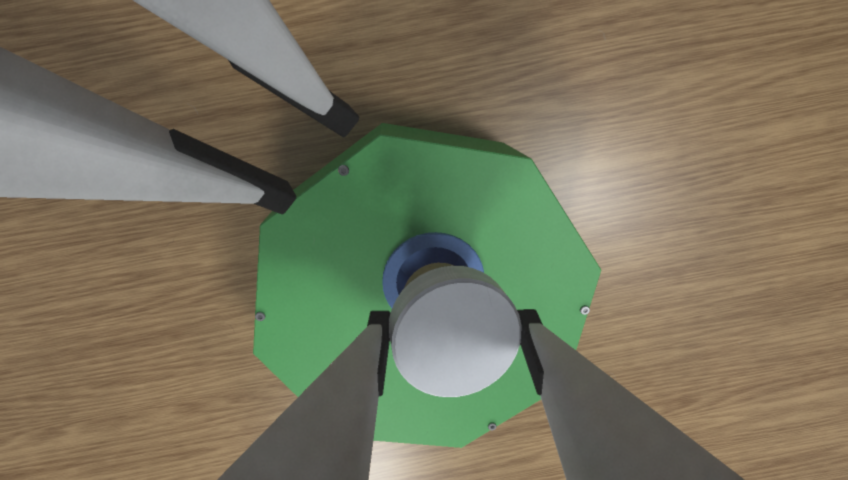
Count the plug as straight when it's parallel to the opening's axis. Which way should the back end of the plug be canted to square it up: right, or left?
It should be canted left.

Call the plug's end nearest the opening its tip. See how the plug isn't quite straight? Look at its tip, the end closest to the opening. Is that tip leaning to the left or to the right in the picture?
Left

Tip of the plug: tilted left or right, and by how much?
Left by 5°
